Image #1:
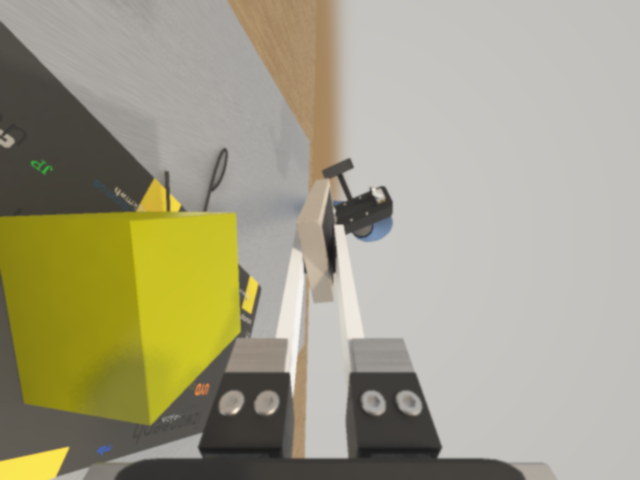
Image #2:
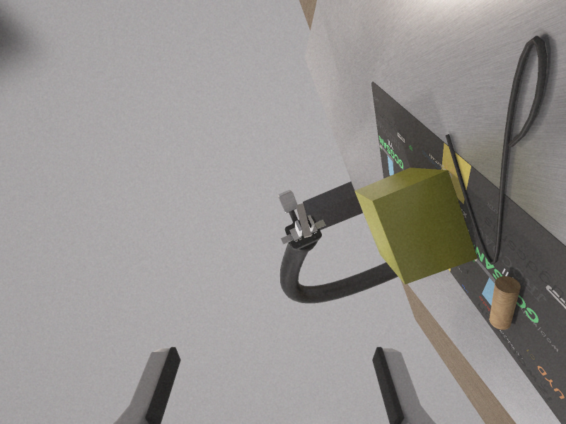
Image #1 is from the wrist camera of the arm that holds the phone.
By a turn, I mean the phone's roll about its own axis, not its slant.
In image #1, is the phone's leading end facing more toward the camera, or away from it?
Away
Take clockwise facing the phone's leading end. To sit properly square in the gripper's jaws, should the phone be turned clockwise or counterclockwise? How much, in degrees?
Counterclockwise, 10°
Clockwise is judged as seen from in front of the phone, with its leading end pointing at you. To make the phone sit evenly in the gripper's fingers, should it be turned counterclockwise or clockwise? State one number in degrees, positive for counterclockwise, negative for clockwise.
10
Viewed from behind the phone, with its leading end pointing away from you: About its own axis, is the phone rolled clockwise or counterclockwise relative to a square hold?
Counterclockwise
